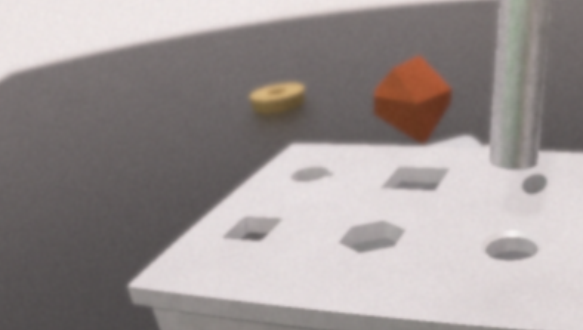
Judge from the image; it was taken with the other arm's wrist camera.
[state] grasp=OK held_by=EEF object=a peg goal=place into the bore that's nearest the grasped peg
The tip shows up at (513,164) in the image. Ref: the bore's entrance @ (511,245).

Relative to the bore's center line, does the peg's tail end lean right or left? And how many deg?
Right, 5°
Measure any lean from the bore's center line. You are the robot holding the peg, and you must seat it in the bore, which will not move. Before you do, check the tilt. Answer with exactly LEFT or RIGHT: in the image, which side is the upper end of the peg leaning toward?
RIGHT
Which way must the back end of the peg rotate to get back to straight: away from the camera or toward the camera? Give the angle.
Toward the camera, 6°
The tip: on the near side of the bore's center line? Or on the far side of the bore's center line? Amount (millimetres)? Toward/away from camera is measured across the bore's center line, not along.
Near side, 2.6 mm
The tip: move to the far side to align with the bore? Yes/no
Yes
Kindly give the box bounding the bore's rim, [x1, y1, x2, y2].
[485, 232, 537, 258]
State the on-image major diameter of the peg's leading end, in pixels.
43 px
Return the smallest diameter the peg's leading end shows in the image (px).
12 px
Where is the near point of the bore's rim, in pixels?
(511,258)
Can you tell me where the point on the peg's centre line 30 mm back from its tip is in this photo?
(525,8)
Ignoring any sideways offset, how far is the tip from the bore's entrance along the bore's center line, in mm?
19.2 mm
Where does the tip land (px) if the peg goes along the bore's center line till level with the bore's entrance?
(515,251)
